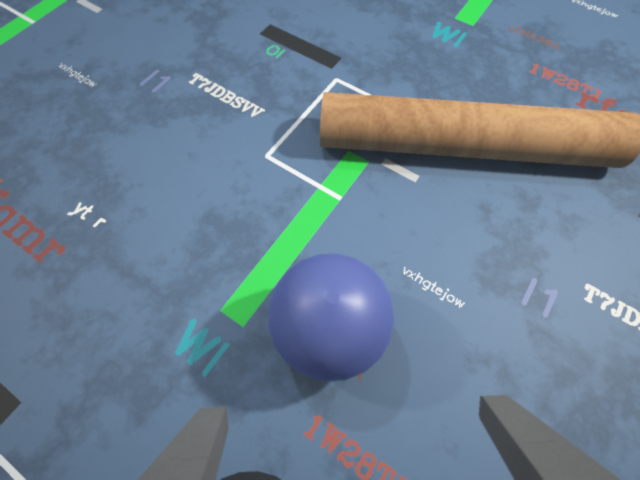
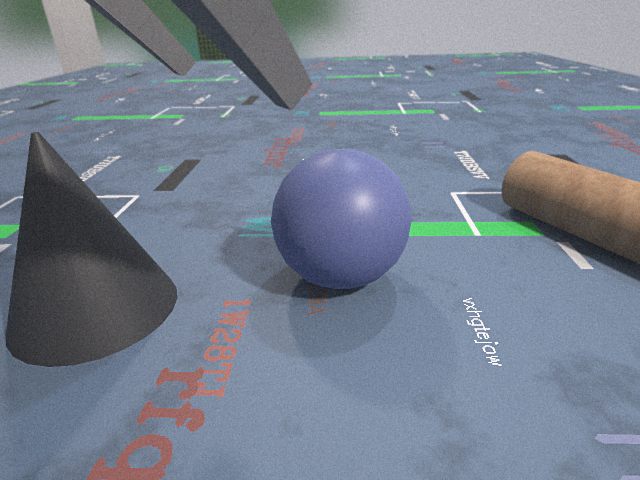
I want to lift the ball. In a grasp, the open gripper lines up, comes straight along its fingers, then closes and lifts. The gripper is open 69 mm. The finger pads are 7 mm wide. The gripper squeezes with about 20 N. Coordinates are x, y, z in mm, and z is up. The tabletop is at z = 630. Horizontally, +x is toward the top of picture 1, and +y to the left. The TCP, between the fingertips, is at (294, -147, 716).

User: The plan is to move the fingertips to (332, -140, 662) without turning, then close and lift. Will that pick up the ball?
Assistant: Yes
